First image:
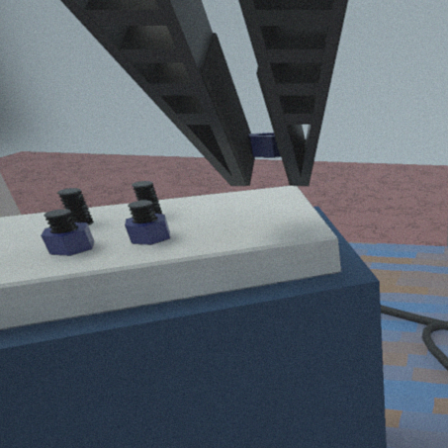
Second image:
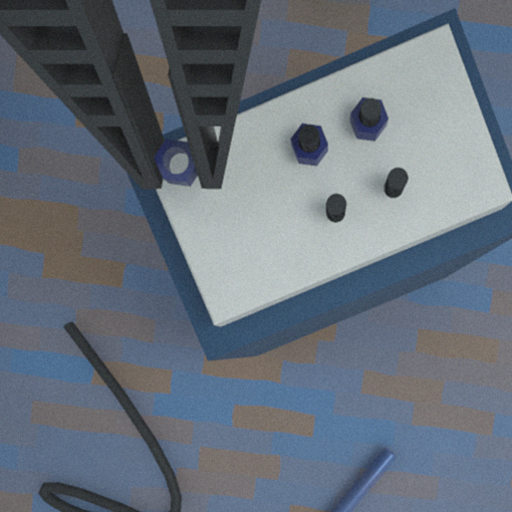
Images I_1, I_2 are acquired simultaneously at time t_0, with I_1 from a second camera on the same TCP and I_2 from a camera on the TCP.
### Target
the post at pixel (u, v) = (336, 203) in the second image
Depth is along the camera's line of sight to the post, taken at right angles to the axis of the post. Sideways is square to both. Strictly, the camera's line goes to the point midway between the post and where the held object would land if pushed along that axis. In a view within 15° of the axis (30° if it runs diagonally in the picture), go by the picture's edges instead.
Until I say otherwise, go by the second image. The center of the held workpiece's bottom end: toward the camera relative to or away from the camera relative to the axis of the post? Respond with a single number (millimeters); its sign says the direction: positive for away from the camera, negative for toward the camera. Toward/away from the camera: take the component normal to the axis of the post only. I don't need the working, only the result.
21

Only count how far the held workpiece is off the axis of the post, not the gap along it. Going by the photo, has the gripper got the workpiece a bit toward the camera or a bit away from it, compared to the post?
A bit away from the camera, 21 mm.

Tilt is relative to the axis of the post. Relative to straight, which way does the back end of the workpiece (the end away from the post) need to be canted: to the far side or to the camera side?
Far side

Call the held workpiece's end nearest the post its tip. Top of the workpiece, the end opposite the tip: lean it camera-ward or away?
Away

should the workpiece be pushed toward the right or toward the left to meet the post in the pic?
toward the right

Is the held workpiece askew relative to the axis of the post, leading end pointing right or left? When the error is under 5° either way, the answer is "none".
none

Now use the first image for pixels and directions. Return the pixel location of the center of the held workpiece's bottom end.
[270, 155]

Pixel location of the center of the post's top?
[142, 183]

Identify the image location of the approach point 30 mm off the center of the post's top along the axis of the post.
[101, 59]

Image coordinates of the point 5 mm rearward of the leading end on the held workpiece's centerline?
[267, 134]

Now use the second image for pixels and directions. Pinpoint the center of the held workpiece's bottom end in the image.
[181, 166]

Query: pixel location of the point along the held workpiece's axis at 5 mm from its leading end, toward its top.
[175, 160]

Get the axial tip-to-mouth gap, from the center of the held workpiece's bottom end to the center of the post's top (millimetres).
9 mm

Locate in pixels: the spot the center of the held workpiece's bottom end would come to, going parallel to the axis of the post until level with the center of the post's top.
[191, 178]

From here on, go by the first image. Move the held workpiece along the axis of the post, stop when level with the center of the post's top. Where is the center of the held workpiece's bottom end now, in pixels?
[276, 190]

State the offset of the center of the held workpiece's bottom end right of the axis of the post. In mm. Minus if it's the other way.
35

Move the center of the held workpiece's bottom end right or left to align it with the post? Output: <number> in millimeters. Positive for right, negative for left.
-35

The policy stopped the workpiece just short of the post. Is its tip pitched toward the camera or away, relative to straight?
Its tip is pitched toward the camera.

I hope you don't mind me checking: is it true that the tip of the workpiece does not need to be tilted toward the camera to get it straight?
Yes
